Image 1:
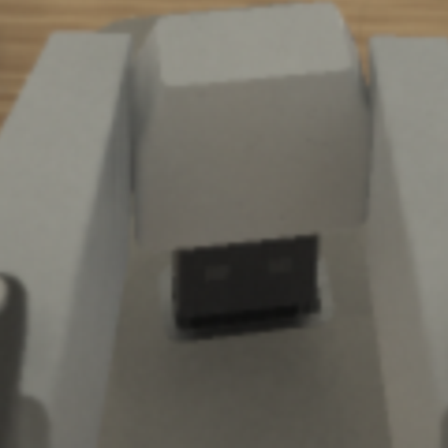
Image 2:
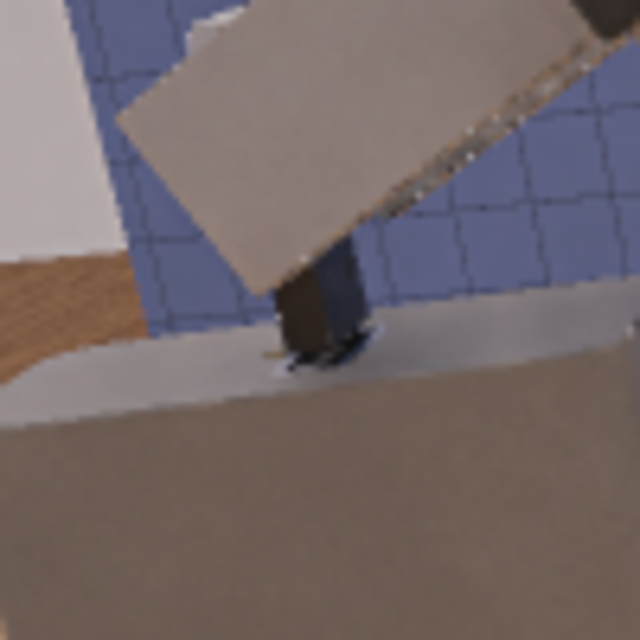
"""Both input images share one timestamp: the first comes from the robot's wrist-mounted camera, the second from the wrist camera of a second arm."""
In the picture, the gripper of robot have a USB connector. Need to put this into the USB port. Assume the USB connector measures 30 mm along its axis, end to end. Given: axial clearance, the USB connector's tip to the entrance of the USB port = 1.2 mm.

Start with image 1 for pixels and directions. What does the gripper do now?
It's lined up and straight, so guide it straight in.
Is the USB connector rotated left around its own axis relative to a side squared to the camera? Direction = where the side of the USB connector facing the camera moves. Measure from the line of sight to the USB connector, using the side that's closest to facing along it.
No
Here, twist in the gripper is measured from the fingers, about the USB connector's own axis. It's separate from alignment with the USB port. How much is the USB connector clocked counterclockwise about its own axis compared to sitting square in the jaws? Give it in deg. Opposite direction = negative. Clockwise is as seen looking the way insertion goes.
8
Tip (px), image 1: [243, 287]
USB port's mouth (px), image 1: [245, 293]
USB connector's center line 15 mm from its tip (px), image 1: [247, 171]
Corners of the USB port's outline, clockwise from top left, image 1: [170, 275], [312, 258], [322, 313], [175, 331]
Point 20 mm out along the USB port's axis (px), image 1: [249, 138]
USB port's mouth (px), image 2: [331, 349]
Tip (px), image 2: [329, 337]
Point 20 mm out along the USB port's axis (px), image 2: [281, 134]
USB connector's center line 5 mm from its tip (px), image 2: [317, 284]
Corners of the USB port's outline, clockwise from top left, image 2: [281, 371], [323, 334], [378, 327], [339, 364]
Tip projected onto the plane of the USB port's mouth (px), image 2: [332, 349]
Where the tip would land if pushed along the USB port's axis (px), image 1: [243, 296]
